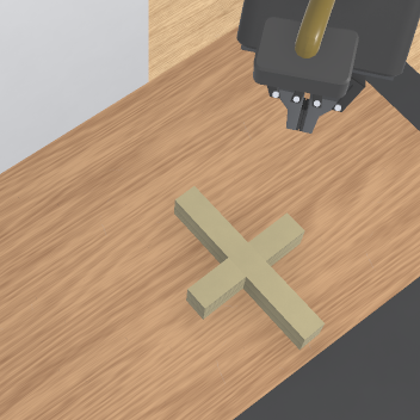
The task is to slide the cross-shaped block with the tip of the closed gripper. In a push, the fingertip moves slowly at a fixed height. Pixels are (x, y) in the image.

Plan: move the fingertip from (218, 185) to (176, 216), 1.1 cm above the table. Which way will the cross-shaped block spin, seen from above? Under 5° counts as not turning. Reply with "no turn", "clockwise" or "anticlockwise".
anticlockwise
